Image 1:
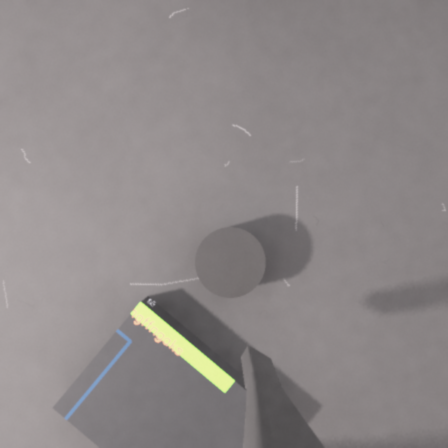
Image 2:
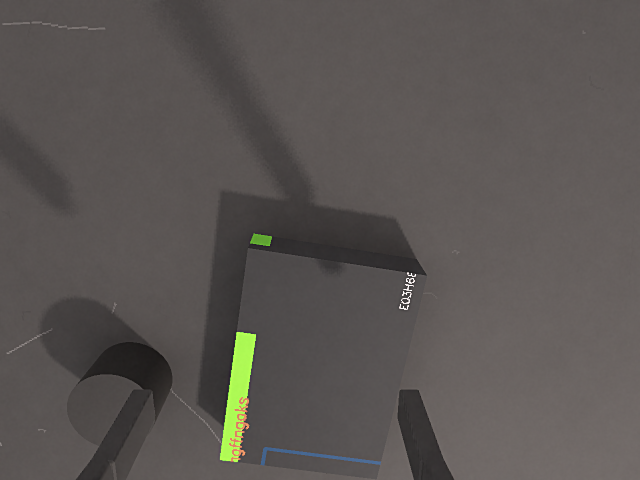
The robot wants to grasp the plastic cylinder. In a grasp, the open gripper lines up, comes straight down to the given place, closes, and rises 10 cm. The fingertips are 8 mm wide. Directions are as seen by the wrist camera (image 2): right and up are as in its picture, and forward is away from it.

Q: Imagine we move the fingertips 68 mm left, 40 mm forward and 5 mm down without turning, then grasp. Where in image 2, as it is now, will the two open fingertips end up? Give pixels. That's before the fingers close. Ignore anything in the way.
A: (15, 383) and (209, 383)

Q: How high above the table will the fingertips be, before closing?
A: 19 mm

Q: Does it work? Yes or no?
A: Yes

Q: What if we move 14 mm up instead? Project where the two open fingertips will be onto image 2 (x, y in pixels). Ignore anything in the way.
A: (154, 358) and (398, 358)

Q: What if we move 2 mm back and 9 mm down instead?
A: (152, 435) and (399, 434)

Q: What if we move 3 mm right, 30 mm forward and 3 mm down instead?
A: (190, 384) and (393, 384)

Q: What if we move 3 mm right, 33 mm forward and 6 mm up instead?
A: (192, 358) and (392, 358)

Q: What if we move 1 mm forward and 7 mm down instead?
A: (155, 424) and (397, 423)
